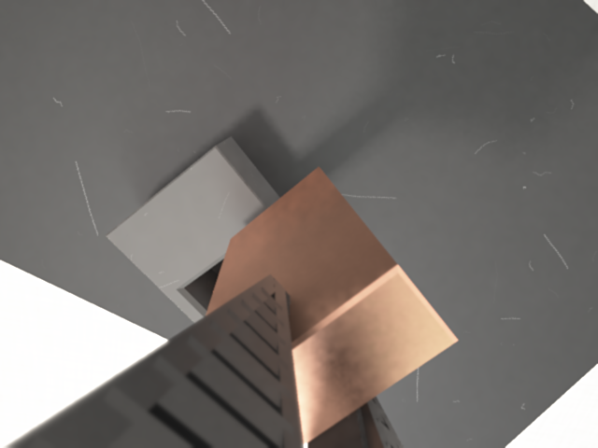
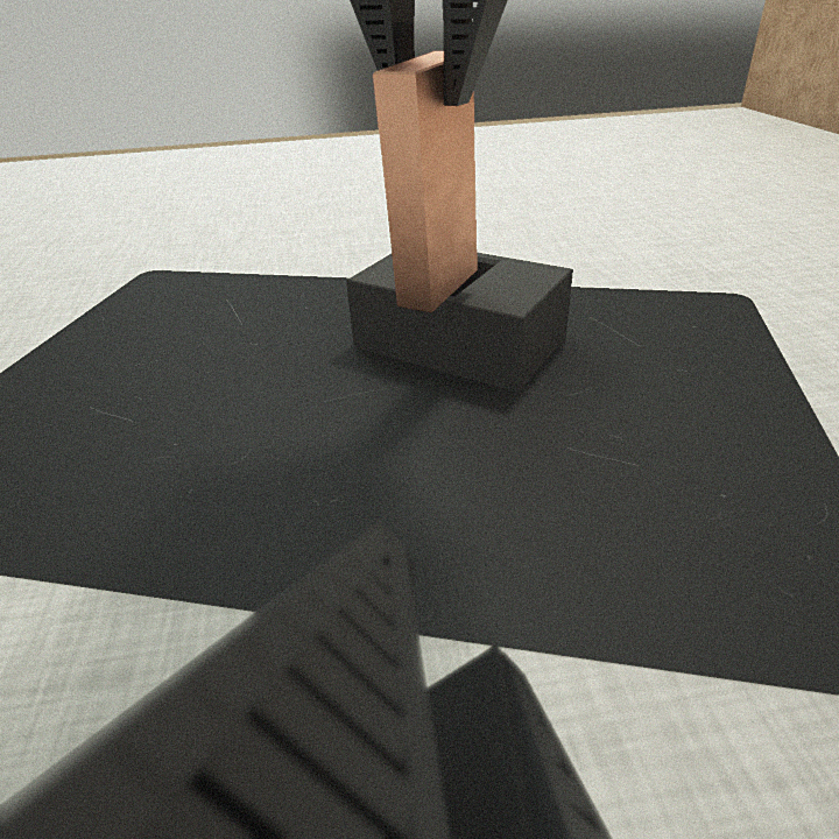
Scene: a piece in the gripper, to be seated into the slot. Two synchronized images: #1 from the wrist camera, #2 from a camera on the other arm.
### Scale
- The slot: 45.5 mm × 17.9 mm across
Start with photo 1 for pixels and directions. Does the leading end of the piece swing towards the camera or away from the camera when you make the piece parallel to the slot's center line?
Towards
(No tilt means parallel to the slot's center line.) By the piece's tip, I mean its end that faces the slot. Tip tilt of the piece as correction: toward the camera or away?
As correction, the tip should be tilted 2° toward the camera.
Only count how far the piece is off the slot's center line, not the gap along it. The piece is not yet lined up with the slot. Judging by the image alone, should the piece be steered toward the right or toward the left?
Toward the left
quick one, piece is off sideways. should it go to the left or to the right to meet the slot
to the left
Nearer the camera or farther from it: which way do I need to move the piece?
Farther from it.
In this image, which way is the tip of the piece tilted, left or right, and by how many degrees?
Left, 2 degrees
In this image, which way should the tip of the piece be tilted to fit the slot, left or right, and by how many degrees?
Right, 2 degrees
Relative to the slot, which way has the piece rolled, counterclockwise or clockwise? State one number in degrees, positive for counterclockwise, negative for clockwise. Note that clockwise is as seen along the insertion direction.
2
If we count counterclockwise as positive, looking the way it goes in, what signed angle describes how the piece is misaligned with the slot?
2°
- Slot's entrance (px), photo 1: (235, 276)
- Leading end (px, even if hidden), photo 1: (287, 218)
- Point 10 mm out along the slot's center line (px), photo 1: (231, 287)
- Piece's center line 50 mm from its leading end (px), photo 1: (295, 277)
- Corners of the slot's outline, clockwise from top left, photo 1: (182, 290), (262, 231), (288, 262), (209, 317)
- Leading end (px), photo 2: (439, 288)
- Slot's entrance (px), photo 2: (459, 273)
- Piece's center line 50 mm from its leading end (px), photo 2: (431, 171)
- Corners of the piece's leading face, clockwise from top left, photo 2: (399, 306), (445, 267), (475, 271), (431, 312)
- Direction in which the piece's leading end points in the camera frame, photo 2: [0.07, 0.79, 0.60]
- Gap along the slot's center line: 8 mm
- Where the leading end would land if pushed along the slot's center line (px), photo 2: (439, 305)
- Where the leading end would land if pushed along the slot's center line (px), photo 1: (287, 212)
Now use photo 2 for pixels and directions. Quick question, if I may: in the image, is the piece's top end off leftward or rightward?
It is off 2° leftward.
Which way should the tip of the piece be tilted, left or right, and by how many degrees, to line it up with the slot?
Left, 2 degrees
